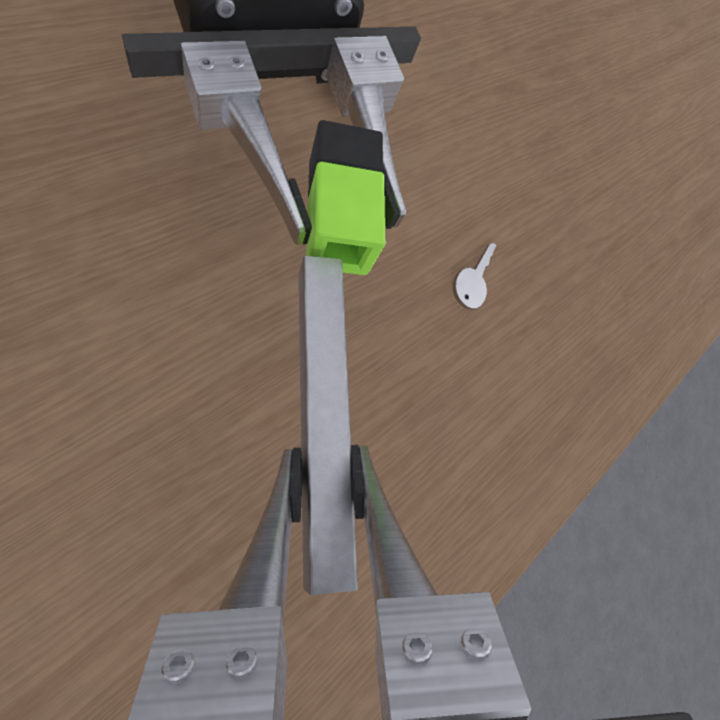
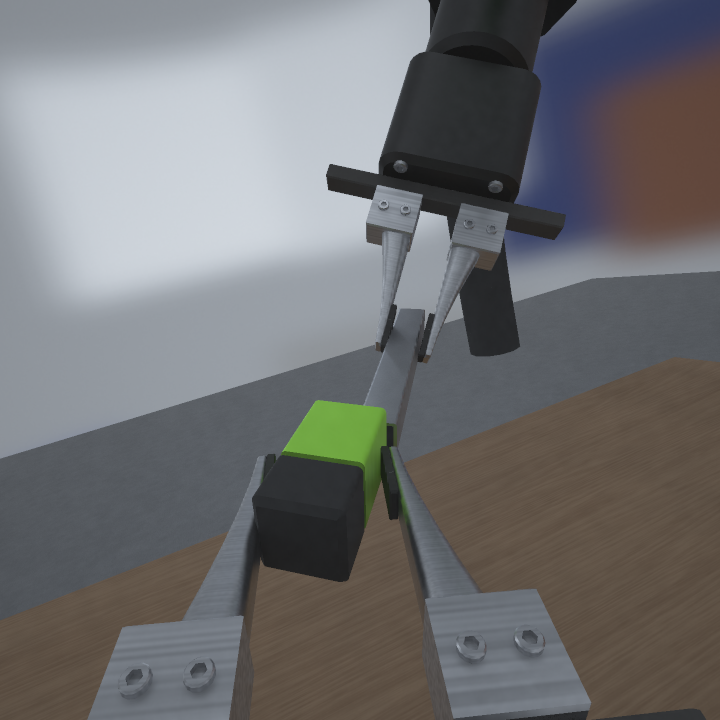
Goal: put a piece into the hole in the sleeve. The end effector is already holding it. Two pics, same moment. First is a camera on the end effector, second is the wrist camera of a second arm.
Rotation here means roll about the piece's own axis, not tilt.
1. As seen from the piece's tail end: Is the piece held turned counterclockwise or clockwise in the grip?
Clockwise
